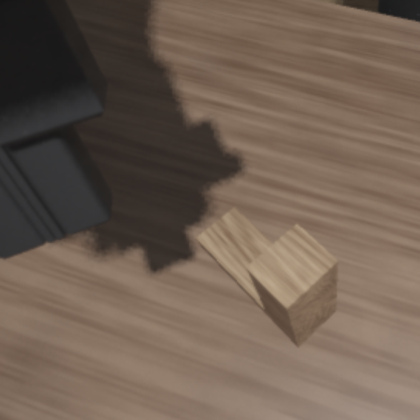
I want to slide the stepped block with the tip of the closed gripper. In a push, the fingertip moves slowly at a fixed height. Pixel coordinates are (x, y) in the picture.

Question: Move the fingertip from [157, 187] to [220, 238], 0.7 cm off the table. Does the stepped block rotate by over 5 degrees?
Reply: No.
